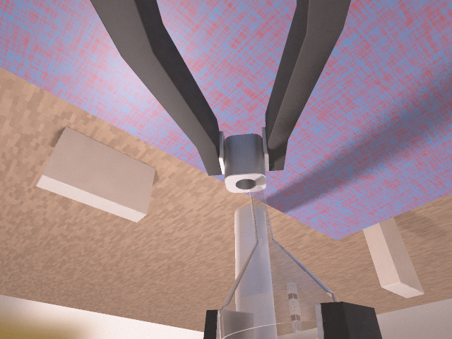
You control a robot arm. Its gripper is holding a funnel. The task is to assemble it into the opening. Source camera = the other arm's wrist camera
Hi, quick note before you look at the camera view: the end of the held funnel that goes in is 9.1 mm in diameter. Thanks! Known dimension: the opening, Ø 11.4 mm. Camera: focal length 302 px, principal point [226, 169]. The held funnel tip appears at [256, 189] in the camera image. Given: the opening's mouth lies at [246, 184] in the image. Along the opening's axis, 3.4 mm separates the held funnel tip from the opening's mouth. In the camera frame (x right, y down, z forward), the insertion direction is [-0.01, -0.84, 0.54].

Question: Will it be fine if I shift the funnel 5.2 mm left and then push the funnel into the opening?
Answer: No. Tilt the funnel's back end 5 degrees left and 5 degrees away from the camera, pivoting on its tip. Then make that move, and guide it straight in.
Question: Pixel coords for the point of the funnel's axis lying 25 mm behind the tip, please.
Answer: [264, 233]
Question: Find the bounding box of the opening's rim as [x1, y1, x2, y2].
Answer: [235, 178, 256, 189]
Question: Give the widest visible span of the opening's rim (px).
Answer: 21
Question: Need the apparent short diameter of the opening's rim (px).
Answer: 11
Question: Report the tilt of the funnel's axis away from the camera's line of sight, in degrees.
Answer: 56
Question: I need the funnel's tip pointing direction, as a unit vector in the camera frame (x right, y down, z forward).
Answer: [-0.08, -0.78, 0.62]
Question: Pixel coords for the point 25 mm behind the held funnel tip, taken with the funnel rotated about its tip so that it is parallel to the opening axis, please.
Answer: [259, 235]
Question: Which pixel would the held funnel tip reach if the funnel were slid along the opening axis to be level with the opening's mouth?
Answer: [255, 184]
